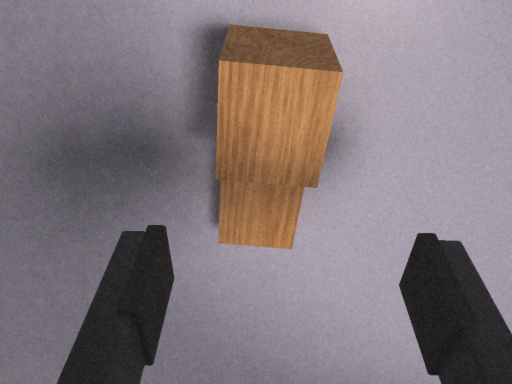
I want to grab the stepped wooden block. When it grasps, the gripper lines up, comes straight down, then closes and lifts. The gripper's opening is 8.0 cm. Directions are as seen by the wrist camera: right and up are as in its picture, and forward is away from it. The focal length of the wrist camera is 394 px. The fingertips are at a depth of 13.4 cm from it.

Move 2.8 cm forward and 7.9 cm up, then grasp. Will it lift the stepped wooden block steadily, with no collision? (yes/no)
yes
